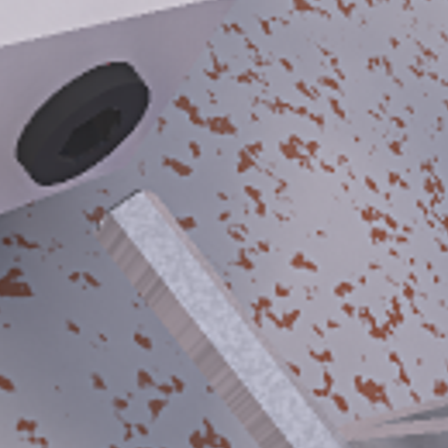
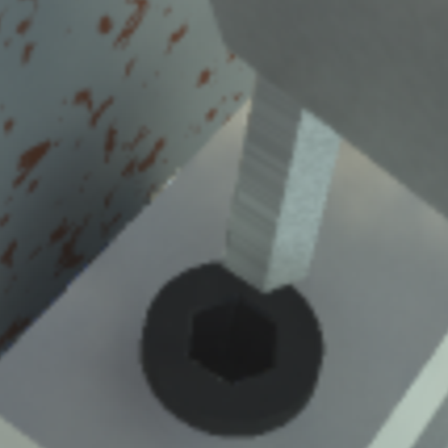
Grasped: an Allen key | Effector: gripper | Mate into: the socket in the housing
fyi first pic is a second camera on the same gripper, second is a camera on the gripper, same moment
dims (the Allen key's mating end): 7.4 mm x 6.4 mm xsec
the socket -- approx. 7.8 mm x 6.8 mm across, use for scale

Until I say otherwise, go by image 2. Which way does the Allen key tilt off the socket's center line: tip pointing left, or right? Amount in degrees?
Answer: 0°
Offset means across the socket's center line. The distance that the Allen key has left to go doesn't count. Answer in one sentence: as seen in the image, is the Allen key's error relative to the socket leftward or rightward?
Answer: Its error is rightward.
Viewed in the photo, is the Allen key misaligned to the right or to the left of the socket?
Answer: Right
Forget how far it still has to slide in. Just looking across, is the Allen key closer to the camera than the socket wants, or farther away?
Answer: farther away
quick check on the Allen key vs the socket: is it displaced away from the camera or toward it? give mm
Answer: away from the camera, 2.6 mm
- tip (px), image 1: [121, 210]
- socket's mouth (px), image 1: [91, 136]
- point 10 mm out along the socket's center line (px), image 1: [153, 218]
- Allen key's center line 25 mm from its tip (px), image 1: [280, 413]
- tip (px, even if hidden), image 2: [265, 255]
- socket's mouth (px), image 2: [233, 338]
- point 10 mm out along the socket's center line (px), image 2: [249, 263]
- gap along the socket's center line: 8.0 mm
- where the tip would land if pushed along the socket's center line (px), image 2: [252, 313]
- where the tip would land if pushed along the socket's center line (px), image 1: [70, 143]
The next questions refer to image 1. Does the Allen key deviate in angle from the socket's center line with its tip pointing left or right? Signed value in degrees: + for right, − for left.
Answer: -1
